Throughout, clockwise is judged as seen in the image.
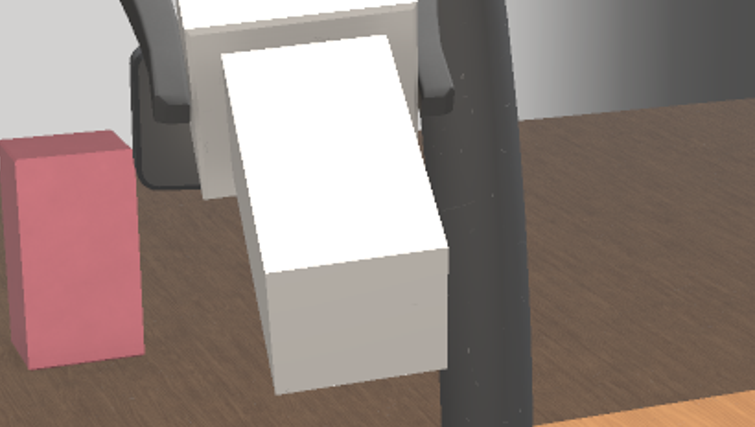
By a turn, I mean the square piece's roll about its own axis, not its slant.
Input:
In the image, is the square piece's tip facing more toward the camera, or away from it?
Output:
toward
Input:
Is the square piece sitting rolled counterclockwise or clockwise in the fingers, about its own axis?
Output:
counterclockwise
